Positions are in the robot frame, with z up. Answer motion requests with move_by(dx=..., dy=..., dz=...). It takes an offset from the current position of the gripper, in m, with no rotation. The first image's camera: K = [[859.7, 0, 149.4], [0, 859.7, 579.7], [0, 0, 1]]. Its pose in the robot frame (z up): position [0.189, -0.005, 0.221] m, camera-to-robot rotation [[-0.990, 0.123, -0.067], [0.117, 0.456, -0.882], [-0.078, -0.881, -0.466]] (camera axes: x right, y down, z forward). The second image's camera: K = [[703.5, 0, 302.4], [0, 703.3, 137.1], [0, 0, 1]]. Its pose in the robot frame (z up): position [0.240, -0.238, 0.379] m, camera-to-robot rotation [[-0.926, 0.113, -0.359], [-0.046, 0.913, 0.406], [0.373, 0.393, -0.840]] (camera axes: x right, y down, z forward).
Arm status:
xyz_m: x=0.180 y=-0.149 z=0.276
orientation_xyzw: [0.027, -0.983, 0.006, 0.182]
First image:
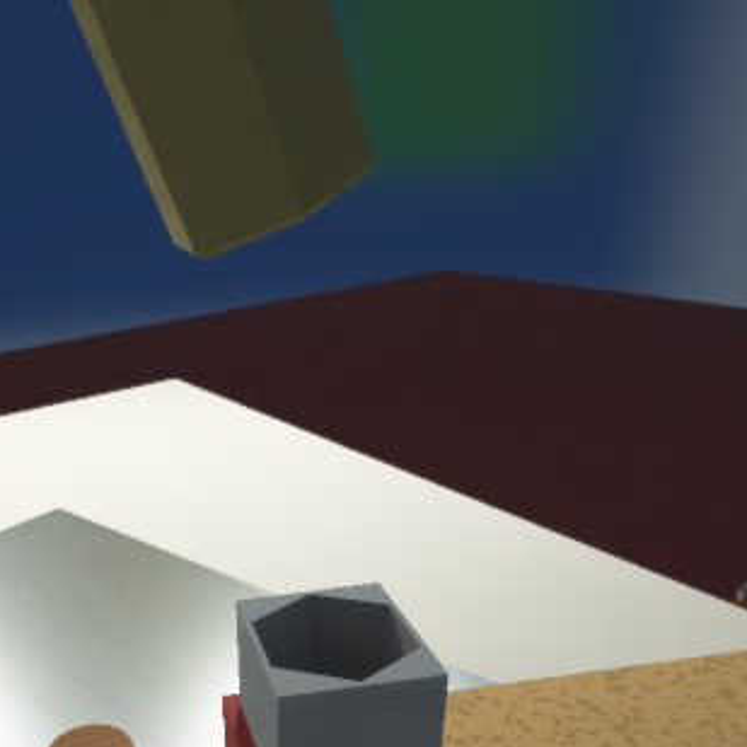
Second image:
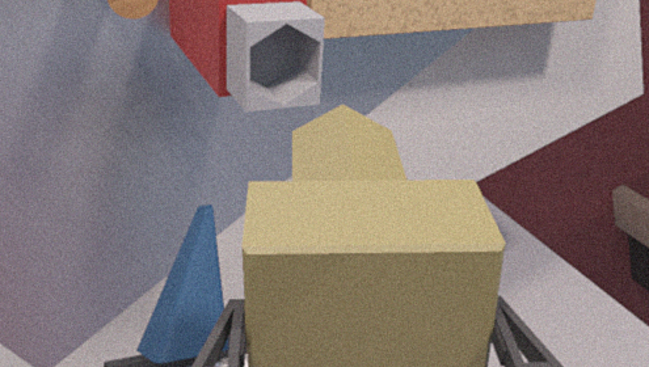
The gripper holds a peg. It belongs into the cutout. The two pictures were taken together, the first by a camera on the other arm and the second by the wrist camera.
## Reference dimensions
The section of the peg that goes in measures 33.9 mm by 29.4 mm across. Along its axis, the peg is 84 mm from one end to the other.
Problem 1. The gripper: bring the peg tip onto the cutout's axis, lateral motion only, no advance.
move_by(dx=-0.012, dy=-0.002, dz=0.000)
